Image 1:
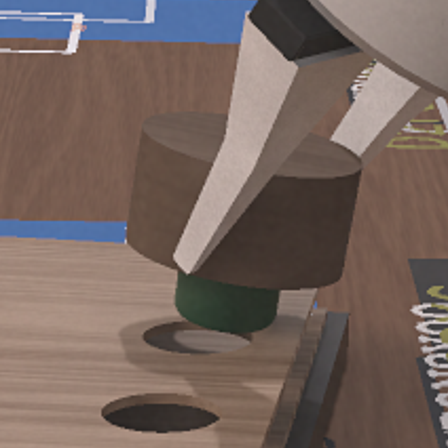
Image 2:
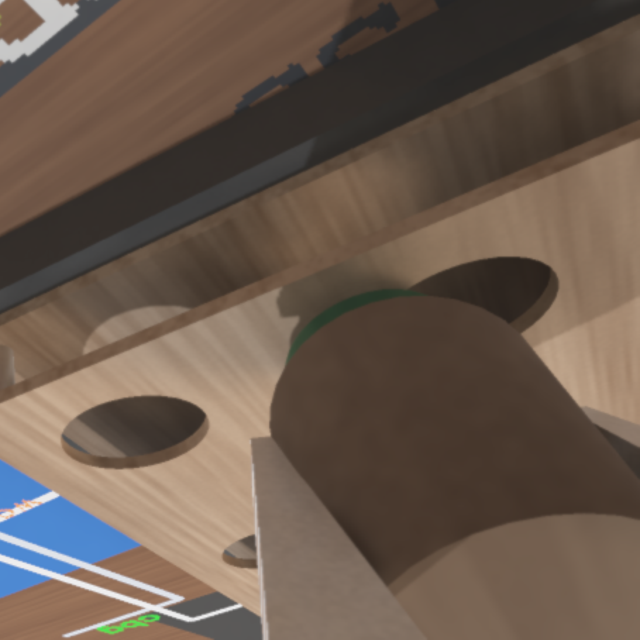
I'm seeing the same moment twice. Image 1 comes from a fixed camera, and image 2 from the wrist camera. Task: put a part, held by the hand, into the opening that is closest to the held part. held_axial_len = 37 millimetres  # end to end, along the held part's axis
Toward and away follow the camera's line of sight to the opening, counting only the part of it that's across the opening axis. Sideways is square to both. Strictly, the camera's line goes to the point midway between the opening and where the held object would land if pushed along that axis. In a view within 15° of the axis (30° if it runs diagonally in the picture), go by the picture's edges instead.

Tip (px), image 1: [224, 311]
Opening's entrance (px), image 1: [198, 337]
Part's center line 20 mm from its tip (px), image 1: [239, 222]
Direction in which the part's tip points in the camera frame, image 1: [-0.19, 0.90, 0.39]
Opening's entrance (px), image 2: [461, 315]
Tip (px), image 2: [365, 350]
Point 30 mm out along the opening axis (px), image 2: [584, 552]
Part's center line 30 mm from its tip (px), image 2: [490, 567]
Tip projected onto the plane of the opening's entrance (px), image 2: [359, 337]
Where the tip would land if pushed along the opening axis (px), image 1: [224, 320]

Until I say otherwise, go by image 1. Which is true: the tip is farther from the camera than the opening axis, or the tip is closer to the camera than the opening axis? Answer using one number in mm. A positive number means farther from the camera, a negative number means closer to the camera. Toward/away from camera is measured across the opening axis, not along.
11.2

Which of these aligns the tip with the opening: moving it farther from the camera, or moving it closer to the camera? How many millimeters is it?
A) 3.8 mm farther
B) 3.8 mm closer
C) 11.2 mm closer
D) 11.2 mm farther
C

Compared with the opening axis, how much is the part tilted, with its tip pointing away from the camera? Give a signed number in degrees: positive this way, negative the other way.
8

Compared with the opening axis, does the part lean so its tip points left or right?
Left

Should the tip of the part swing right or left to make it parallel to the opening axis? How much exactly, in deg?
Right, 8 degrees
